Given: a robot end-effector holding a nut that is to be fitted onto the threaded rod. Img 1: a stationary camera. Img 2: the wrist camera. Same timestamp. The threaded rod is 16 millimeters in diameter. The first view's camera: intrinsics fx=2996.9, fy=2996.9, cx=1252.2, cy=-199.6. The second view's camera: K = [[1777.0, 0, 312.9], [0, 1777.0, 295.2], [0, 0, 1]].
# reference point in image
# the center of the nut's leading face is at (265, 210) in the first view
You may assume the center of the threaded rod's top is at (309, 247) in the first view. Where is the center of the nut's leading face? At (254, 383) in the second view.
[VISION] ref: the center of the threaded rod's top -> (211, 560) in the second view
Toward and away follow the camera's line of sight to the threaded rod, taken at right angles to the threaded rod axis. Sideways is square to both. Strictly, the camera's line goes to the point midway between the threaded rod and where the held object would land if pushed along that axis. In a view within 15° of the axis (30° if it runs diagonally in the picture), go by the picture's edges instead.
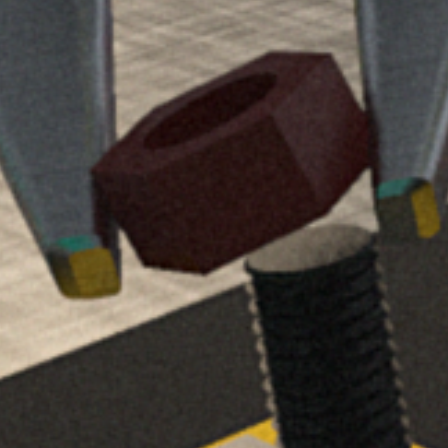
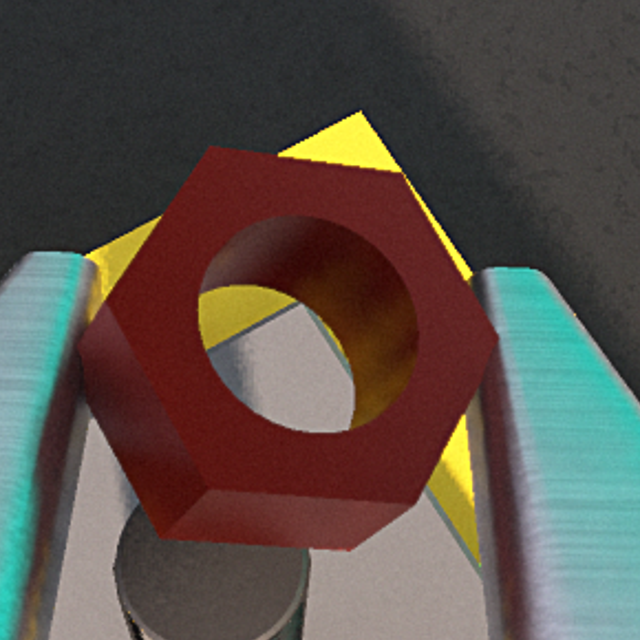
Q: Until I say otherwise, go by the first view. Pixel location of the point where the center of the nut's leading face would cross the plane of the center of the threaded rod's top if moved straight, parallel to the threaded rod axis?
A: (279, 286)
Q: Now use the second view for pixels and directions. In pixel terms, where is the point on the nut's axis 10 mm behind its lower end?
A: (294, 339)
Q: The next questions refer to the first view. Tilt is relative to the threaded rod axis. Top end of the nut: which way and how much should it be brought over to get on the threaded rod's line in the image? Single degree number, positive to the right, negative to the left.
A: 17°
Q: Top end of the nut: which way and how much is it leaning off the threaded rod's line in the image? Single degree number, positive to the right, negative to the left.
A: -17°
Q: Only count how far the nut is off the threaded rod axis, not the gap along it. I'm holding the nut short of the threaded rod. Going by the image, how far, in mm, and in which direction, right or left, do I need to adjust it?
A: 4.0 mm, right
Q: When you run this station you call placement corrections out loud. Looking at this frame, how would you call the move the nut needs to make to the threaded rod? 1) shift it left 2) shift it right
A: 2
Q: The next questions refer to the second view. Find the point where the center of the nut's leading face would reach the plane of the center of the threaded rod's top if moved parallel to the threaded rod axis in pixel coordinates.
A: (255, 423)
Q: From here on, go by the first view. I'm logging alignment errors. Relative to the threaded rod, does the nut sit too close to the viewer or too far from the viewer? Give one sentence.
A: It sits too close to the viewer.
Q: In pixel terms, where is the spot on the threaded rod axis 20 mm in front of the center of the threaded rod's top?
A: (281, 91)
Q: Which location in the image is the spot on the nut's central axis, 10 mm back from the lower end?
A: (225, 137)
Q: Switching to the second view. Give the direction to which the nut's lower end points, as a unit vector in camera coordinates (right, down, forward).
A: [-0.32, 0.37, 0.87]
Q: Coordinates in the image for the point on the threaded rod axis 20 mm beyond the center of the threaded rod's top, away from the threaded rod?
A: (203, 488)
